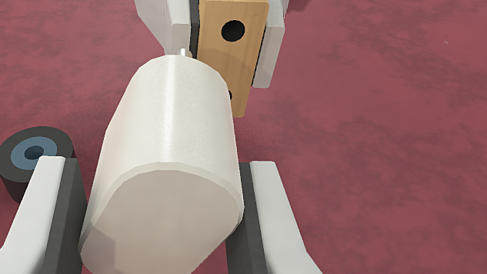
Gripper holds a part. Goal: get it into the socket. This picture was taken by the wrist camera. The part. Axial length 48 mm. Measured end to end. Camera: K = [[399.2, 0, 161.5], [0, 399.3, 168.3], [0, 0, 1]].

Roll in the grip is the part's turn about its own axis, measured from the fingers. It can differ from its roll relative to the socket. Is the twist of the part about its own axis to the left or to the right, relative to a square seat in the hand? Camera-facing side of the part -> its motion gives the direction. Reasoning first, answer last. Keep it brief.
Across its tip, its midline runs from (158, 83) to (173, 89)
Square in the fingers, that would run from (158, 86) to (174, 86)
So it's rolled about 24° to the right
Answer: right
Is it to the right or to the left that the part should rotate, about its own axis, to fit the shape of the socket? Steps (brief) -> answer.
Across its tip, its midline runs from (158, 83) to (173, 89)
Matched to the socket, that would run from (158, 86) to (174, 86)
So it's rolled about 24° to the right
Answer: left
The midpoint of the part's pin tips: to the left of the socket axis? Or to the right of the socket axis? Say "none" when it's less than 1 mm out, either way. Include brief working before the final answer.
Tip at (166, 86), socket at (227, 66)
Gap along the axis ≈ 1.0 mm
Pushed straight in, it lands at (166, 84)
Its miss has a component of 61.6 px to the left
Scale that way ≈ 3.97 px/mm
Offset = 61.6 / 3.97 = 15.5 mm
Answer: left
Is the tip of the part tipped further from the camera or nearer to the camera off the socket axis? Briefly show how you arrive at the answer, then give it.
If it were straight, the part would be seen about 37° from end-on
It's seen about 32° from end-on
Its tail end leans 37 - 32 = 5° nearer to the camera, so its tip points further from the camera
Answer: further
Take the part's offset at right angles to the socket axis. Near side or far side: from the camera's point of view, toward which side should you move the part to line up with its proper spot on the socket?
Near side
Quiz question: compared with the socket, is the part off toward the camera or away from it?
Away from it
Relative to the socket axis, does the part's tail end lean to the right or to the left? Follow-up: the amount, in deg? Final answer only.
1° left
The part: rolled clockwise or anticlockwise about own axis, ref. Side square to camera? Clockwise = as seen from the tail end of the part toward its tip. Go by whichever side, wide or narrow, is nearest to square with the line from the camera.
clockwise
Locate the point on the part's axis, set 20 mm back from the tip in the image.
(162, 135)
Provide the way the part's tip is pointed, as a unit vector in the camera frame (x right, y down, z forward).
[0.05, -0.69, 0.72]
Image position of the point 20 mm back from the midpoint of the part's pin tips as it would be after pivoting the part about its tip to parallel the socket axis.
(164, 141)
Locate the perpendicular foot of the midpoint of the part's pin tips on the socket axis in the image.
(227, 68)
